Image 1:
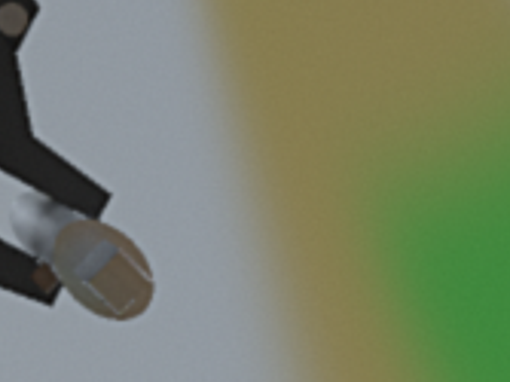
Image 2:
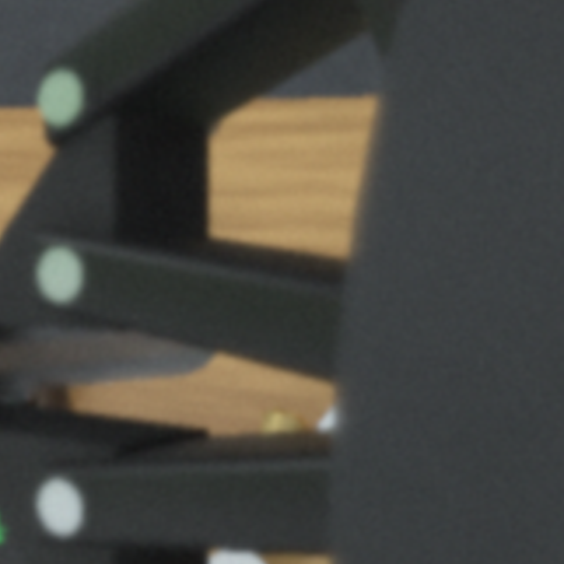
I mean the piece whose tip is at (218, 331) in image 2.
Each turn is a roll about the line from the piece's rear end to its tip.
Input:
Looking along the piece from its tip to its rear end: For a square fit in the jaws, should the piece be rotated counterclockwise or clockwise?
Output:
Counterclockwise
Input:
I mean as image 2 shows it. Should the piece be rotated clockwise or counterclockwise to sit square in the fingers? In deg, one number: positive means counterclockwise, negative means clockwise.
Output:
-15.6
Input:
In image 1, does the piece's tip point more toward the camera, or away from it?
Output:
Toward
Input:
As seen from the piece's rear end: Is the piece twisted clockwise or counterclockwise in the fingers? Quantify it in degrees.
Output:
15.6 degrees counterclockwise
